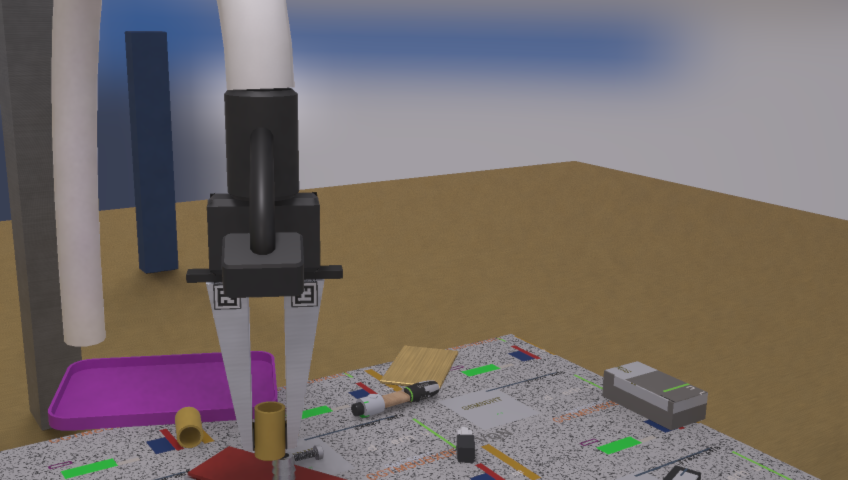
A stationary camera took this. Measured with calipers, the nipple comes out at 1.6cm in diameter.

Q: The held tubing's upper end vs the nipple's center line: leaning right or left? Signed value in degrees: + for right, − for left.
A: +1

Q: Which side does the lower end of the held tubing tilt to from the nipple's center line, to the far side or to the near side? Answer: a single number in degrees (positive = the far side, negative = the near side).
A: -2

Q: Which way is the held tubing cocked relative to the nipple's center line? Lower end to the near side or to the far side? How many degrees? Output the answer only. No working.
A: near side, 2 degrees

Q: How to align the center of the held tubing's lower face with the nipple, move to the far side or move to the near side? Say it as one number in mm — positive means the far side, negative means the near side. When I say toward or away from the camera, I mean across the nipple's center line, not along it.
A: -1.9

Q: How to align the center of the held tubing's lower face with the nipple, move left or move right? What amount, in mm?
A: right, 8.9 mm
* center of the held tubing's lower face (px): [270, 454]
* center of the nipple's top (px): [283, 455]
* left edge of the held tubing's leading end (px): [254, 454]
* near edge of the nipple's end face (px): [283, 459]

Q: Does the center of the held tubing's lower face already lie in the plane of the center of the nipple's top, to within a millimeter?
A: yes
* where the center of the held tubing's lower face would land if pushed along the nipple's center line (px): [270, 454]
